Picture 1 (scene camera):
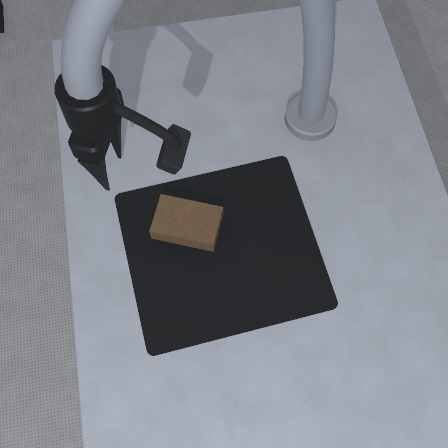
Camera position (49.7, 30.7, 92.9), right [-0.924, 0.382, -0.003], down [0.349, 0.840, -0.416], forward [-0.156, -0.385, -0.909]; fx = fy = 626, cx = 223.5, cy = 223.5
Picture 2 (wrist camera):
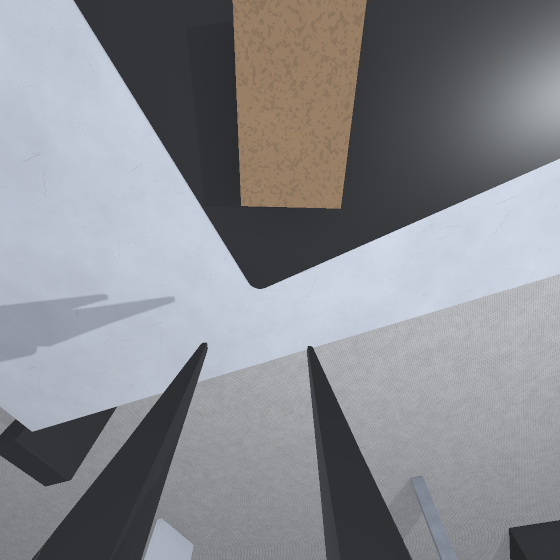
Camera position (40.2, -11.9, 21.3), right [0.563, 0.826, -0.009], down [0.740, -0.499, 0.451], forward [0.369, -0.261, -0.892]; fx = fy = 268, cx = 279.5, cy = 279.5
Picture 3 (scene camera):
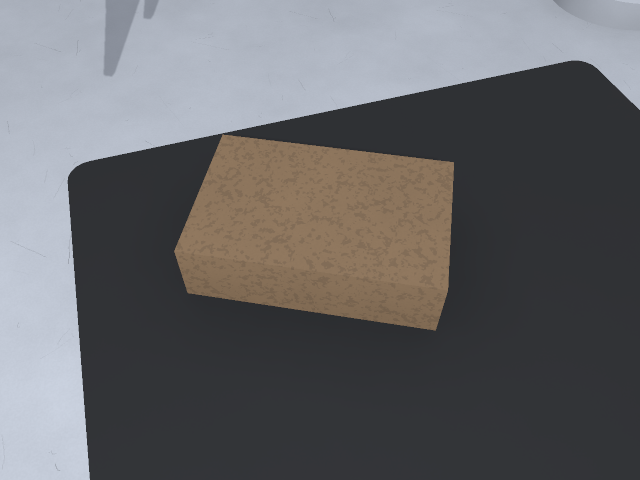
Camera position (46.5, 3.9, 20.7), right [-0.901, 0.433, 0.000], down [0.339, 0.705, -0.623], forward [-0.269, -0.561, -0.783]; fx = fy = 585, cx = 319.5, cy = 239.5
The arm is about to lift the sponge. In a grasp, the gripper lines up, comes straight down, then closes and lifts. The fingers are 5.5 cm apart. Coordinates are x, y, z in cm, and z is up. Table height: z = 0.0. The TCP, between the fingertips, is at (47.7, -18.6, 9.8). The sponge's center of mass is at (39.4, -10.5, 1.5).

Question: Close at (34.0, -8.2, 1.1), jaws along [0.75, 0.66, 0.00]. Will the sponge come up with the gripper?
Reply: No.
